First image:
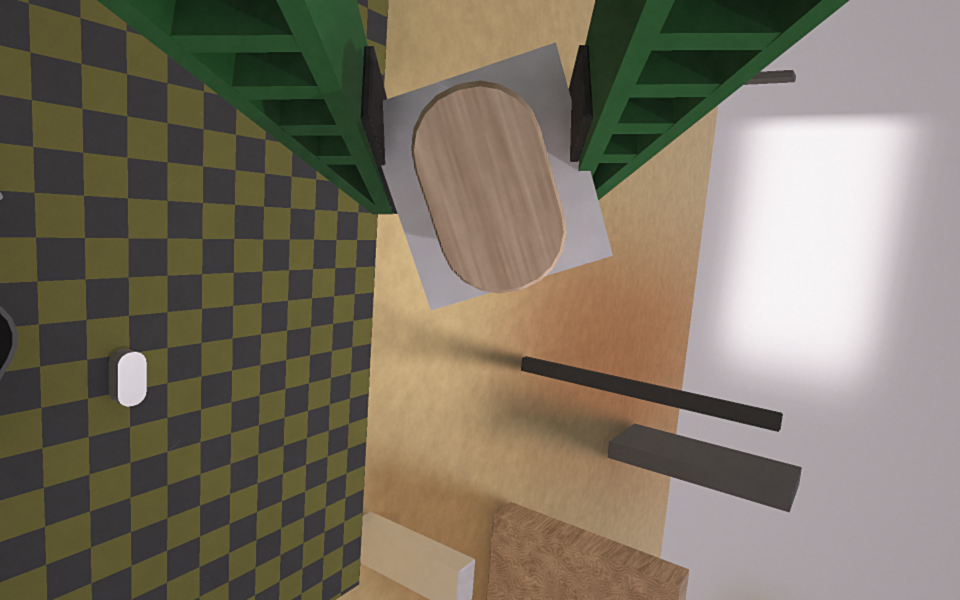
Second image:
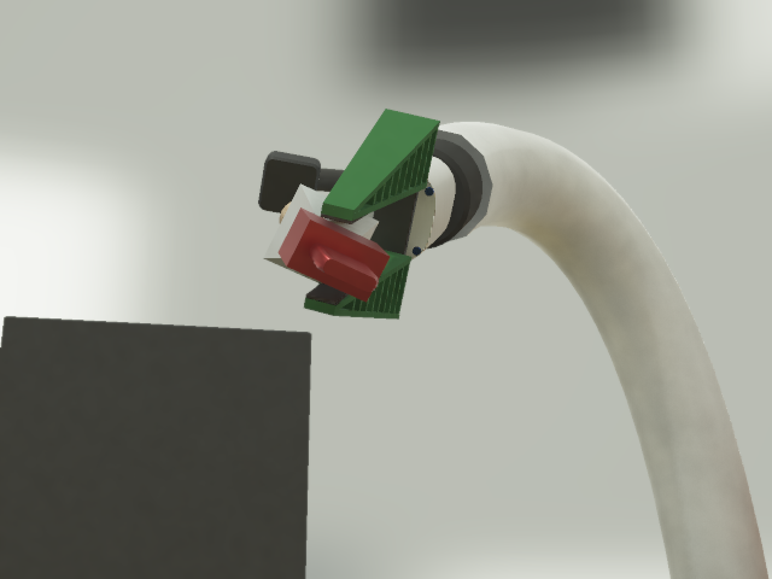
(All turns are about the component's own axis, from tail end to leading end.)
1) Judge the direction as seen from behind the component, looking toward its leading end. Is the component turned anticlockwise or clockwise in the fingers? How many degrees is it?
anticlockwise, 17 degrees
